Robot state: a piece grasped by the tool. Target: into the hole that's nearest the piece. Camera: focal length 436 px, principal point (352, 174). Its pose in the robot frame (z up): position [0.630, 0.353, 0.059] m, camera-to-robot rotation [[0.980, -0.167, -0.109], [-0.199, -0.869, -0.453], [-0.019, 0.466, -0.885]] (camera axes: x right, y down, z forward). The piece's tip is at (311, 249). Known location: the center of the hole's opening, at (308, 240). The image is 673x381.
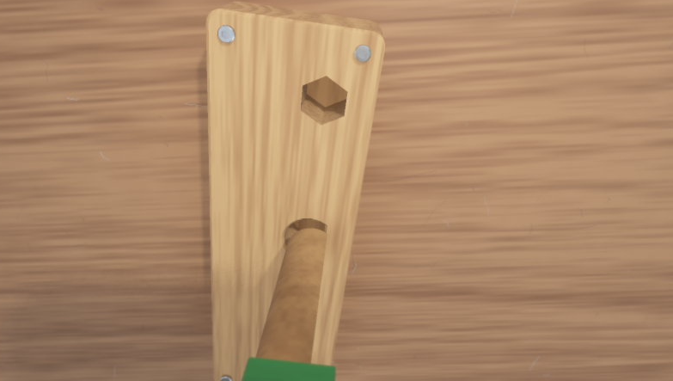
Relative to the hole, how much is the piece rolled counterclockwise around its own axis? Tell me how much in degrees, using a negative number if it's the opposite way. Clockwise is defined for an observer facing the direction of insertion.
0
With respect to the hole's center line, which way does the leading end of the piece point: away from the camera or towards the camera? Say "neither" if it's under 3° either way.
away
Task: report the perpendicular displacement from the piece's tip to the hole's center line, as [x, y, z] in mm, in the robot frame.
[-1.4, 0.1, 0.0]
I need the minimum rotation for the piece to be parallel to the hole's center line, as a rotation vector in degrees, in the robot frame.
[5, -1, 0]
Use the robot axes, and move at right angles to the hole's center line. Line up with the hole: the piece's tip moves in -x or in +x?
-x
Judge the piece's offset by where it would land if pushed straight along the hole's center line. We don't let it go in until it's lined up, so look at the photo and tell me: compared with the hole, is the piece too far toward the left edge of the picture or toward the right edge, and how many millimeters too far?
Toward the right edge, 1.3 mm
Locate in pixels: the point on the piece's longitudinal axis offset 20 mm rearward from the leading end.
(303, 290)
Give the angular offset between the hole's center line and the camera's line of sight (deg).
37
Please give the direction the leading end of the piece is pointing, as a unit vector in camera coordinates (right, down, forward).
[0.01, -0.39, 0.92]
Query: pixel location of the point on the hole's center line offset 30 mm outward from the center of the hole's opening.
(295, 311)
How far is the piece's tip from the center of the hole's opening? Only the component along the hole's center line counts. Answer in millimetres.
4.4 mm
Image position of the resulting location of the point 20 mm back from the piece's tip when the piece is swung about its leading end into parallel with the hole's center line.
(303, 295)
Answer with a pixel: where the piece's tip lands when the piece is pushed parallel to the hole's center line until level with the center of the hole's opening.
(312, 240)
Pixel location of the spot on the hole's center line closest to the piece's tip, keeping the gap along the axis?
(306, 249)
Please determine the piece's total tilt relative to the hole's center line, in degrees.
5
